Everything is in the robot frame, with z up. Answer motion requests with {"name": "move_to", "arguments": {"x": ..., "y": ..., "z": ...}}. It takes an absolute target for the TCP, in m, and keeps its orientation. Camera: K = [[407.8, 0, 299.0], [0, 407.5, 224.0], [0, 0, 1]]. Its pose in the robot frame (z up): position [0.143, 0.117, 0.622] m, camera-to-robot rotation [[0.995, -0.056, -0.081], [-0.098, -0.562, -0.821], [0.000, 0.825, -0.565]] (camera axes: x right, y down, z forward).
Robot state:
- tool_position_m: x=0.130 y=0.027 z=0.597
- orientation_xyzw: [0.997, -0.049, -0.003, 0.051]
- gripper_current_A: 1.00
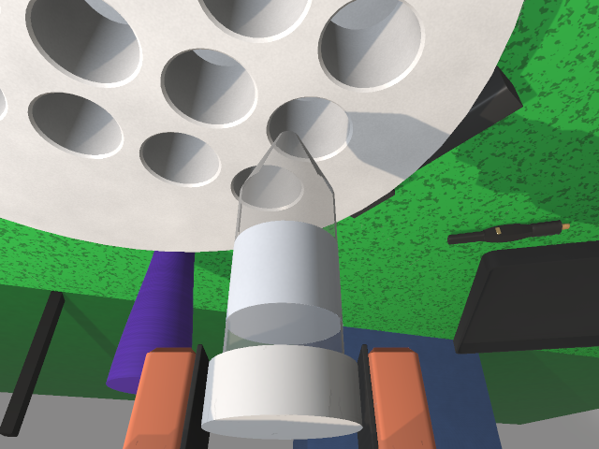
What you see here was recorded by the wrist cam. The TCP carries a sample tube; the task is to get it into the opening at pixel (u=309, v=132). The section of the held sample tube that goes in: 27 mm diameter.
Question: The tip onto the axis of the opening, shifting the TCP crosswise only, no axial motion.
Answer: {"name": "move_to", "arguments": {"x": 0.136, "y": 0.011, "z": 0.597}}
